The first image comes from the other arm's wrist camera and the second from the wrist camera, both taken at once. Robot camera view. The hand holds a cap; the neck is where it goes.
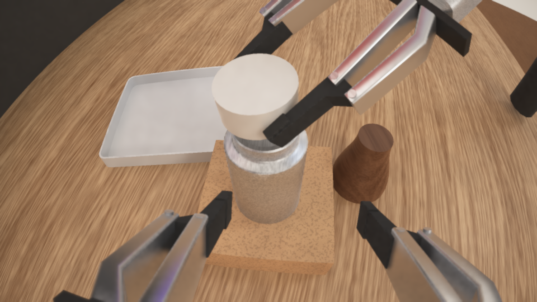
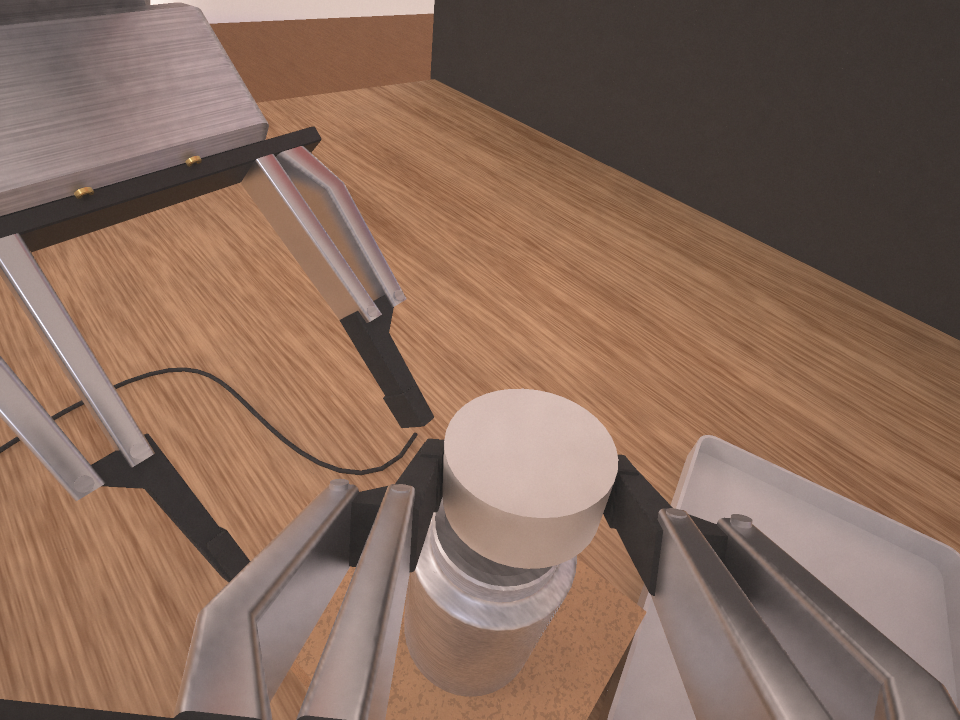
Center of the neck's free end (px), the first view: (265, 125)
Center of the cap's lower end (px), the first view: (258, 107)
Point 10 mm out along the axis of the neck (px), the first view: (264, 114)
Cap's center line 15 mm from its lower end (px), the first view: (256, 92)
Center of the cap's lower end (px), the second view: (521, 496)
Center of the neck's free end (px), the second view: (500, 520)
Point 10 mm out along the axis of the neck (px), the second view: (505, 505)
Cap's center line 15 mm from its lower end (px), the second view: (526, 466)
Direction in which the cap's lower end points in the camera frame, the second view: [-0.06, 0.79, 0.62]
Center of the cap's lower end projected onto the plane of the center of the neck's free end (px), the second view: (514, 517)
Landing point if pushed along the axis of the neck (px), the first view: (259, 121)
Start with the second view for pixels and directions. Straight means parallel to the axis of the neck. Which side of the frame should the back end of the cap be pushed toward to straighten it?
Right
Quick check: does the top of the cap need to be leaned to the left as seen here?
No.
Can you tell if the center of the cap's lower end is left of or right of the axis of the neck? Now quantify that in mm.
4 mm right
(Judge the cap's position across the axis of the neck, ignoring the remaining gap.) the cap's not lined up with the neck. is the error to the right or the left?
to the right
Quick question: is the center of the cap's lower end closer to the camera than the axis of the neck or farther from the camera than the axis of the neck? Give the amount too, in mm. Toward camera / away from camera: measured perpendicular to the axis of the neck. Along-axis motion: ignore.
3 mm farther
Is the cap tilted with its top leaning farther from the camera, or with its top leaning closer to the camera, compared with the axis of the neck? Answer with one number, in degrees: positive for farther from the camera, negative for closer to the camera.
5
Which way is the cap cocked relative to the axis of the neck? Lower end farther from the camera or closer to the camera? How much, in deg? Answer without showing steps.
5 deg closer
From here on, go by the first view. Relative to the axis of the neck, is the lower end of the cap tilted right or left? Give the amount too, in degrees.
4 deg right
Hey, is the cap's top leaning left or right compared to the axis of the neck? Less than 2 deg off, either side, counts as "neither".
Left
